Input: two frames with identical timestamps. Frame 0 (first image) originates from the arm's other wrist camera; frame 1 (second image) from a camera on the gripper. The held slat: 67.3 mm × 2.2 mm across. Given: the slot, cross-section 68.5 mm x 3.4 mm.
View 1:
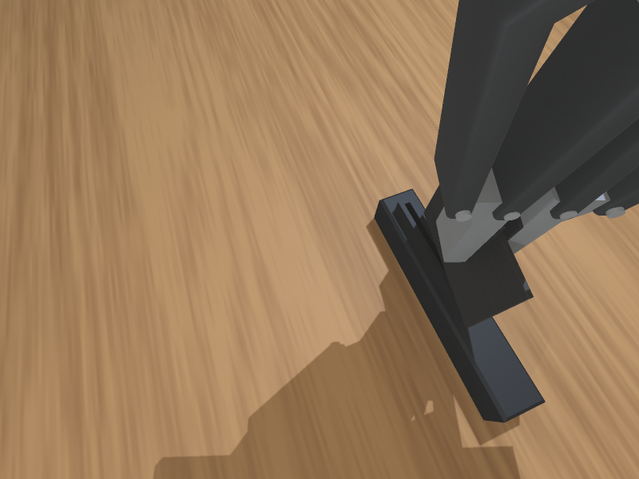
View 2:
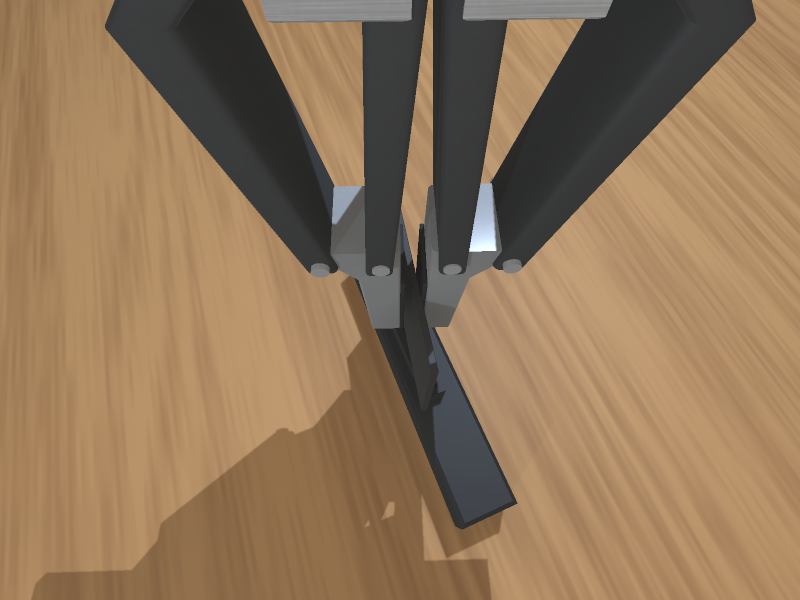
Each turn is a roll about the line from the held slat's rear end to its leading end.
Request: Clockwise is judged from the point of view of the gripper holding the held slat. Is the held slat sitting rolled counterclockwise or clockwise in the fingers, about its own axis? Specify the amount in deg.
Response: counterclockwise, 9°
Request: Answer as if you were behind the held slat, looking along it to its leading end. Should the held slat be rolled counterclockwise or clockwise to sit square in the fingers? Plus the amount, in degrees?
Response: clockwise, 9°
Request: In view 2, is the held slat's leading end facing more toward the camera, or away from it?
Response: away
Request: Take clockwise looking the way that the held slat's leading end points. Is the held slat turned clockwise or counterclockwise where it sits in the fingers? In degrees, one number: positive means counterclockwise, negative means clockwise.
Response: 9
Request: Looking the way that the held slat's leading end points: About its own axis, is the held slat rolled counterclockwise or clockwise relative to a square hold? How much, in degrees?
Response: counterclockwise, 9°
